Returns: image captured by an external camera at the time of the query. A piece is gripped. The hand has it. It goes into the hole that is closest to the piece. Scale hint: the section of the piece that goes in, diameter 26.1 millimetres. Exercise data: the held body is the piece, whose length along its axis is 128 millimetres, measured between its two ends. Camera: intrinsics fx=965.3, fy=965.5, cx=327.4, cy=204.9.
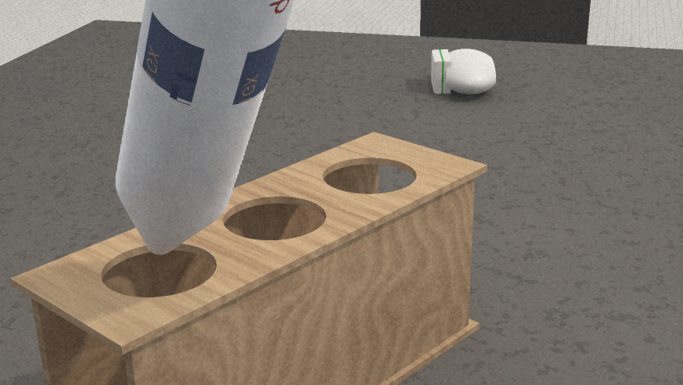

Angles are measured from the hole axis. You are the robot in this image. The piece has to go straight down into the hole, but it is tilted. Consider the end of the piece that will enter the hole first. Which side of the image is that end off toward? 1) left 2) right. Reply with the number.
1
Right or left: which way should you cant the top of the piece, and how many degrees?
Left, 11 degrees
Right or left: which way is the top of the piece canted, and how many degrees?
Right, 11 degrees
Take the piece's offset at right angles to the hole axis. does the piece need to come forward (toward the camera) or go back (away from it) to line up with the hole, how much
back, 2.2 mm
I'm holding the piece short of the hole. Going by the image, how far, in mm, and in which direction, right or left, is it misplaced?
0.6 mm, right
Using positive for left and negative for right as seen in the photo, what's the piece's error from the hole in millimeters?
-0.6 mm
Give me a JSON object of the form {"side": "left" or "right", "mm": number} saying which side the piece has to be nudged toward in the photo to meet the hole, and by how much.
{"side": "left", "mm": 0.6}
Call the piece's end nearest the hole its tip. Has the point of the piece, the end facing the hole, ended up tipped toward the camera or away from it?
Away from it
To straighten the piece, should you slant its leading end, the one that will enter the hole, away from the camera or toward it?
toward
